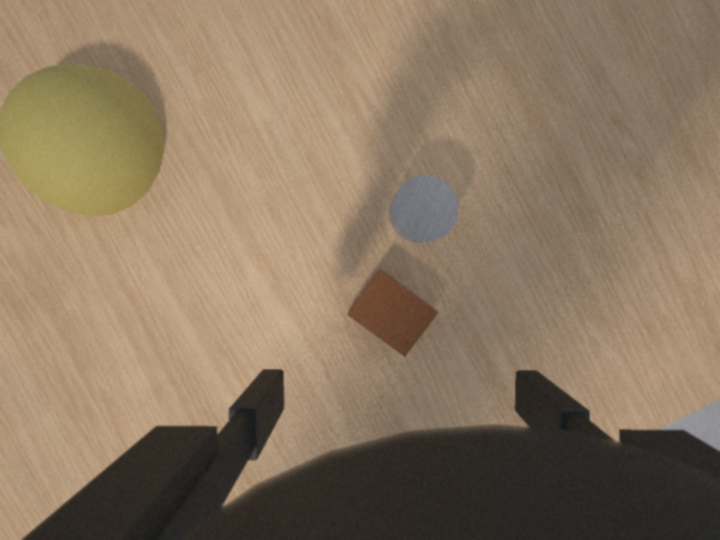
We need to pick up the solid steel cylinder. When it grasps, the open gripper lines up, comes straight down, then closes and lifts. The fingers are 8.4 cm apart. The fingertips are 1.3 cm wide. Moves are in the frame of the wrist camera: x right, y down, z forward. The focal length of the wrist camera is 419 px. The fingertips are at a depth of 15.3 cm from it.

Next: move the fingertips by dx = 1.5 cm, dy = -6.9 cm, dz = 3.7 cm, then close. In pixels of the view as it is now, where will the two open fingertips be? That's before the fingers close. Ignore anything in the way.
(332, 215) and (518, 214)

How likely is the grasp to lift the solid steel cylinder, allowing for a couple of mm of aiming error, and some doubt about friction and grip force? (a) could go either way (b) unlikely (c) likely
c
